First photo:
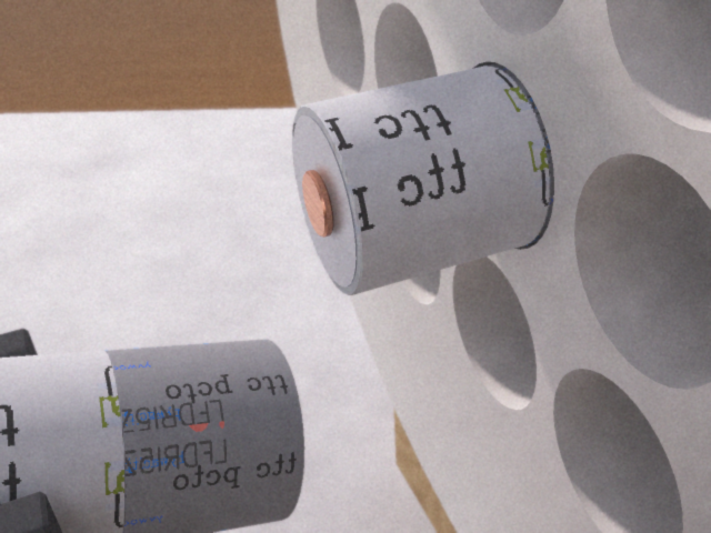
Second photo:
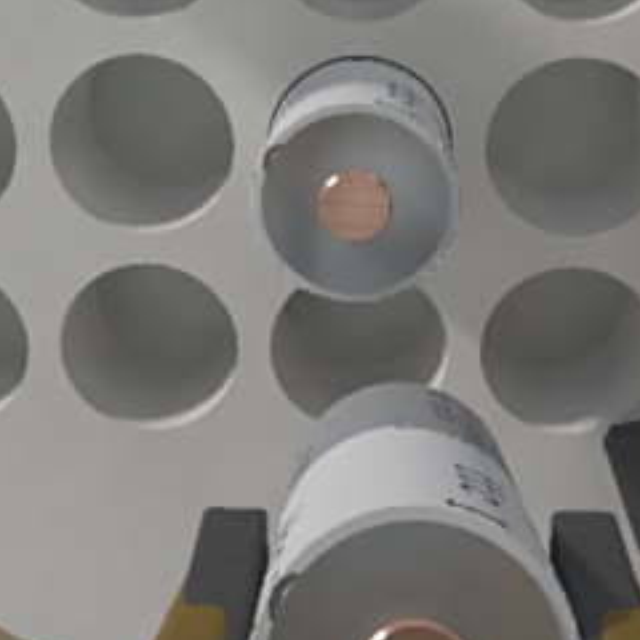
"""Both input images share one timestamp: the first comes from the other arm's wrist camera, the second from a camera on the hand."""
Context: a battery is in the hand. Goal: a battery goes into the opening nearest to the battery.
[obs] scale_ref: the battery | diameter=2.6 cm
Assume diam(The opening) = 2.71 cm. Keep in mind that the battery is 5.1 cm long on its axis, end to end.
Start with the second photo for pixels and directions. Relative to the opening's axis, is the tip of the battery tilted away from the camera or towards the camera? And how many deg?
away, 16°
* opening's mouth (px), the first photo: (491,330)
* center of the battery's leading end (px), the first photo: (273,427)
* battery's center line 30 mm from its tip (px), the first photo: (54,454)
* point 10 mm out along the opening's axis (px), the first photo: (436,347)
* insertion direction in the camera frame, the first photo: [0.92, -0.26, 0.28]
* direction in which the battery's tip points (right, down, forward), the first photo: [0.90, -0.03, 0.43]
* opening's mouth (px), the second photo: (358,349)
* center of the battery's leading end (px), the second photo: (399,492)
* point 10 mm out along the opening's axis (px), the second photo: (357,379)
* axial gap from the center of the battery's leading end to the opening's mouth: 39.5 mm
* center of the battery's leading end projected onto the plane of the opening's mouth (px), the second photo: (396,349)
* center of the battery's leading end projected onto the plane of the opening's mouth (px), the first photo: (509,349)
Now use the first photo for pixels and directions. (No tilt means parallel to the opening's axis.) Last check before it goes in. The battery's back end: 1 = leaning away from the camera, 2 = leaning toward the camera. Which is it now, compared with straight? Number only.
2
